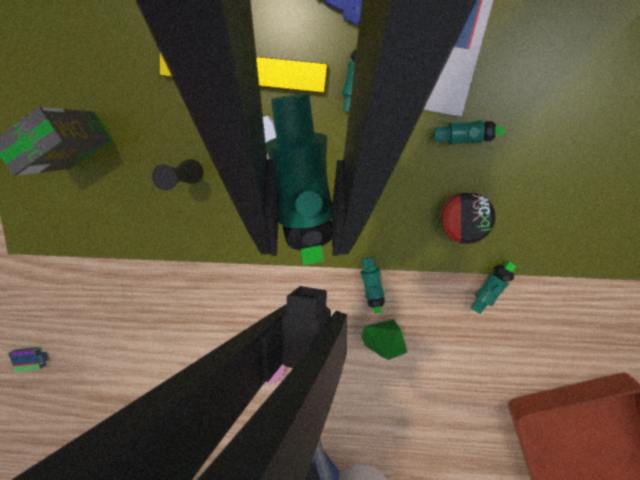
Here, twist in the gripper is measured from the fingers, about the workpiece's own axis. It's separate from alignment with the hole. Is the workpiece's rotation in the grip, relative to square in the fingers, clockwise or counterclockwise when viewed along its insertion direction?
Counterclockwise
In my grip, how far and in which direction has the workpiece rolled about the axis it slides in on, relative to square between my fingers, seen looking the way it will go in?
10° counterclockwise
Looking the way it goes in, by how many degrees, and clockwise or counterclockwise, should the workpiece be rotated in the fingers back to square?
It should be rotated 10° clockwise back to square.
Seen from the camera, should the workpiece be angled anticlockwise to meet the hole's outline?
No
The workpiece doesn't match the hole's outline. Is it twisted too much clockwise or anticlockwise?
anticlockwise
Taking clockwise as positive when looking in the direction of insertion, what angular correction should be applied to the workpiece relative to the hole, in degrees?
33°
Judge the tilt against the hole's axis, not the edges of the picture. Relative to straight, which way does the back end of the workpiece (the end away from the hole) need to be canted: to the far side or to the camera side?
Far side
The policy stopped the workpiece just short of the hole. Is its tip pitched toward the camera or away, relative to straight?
Its tip is pitched away from the camera.
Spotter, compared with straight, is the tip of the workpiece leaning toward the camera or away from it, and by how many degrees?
Away from the camera, 17°
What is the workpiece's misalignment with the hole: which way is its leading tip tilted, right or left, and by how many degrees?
Right, 7 degrees
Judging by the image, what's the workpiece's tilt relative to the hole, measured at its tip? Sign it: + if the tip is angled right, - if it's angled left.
7°
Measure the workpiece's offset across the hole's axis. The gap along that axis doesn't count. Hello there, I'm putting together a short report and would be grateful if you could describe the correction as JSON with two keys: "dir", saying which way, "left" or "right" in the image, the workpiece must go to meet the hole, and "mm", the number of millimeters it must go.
{"dir": "left", "mm": 1}
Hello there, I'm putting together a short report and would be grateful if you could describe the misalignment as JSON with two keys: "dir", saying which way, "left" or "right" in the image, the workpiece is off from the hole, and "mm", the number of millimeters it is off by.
{"dir": "right", "mm": 1}
